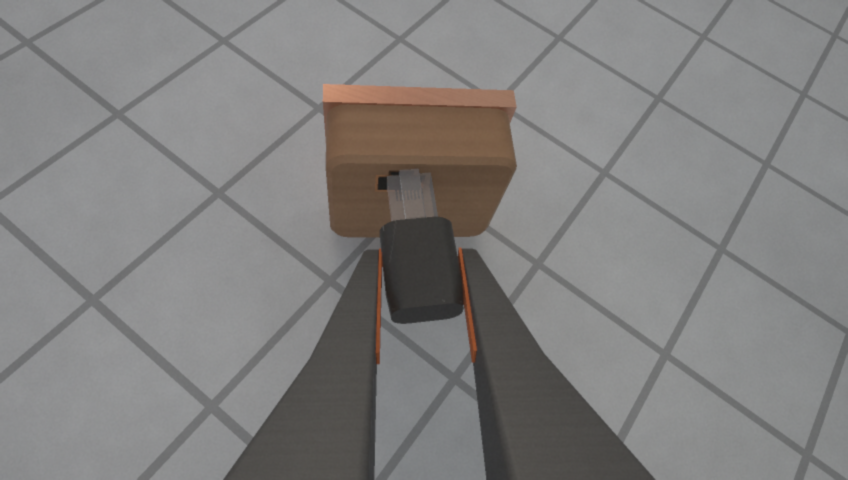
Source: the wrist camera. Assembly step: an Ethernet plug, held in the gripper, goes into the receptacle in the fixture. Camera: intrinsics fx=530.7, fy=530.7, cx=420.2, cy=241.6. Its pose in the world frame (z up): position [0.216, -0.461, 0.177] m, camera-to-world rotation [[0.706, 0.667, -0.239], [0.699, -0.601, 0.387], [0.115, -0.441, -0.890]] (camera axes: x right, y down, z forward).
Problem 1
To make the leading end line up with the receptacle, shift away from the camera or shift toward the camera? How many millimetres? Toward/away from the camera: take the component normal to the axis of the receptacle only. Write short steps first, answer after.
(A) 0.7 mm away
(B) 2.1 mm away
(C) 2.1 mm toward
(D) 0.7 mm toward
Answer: Leading end at (408, 180), receptacle at (399, 183)
Gap along the axis ≈ 0.6 mm
Pushed straight in, it lands at (408, 178)
Its miss has a component of 4.1 px toward the camera
Scale that way ≈ 1.99 px/mm
Offset = 4.1 / 1.99 = 2.1 mm
Final answer: B
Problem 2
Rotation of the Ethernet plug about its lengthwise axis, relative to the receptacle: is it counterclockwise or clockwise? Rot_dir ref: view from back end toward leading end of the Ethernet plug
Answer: Counterclockwise
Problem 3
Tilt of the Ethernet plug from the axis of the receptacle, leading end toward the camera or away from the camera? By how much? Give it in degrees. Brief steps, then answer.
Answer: Leading end at (408, 180)
30 mm back along its center line: (422, 282)
If it were straight, that would be at (415, 284)
The difference has a component of 1.5 px toward the camera
At about 1.5 px/mm, that's 1.5 / 1.5 = 1.0 mm
Its back end leans asin(1.0 / 30) = 2° that way, so its leading end points away from the camera
Final answer: Away, 2°
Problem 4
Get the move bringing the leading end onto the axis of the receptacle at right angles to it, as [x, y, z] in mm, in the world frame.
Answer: [-1.5, -1.7, -2.4]
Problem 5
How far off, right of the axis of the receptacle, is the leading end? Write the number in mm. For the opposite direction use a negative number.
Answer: 2.5
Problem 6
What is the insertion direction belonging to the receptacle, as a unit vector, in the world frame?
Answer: [-0.75, 0.66, 0.00]
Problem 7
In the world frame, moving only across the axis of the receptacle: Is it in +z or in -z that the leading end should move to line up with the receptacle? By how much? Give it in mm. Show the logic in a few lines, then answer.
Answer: Move right ≈ -2.5 mm, along [0.66, 0.74, 0.12]
Move away from the camera ≈ 2.1 mm, along [0.08, 0.09, -0.99]
z: -2.5 × 0.12 + 2.1 × -0.99 = -2.4 mm
Final answer: -z, 2.4 mm
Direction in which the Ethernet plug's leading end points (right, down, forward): [-0.13, -0.88, 0.46]
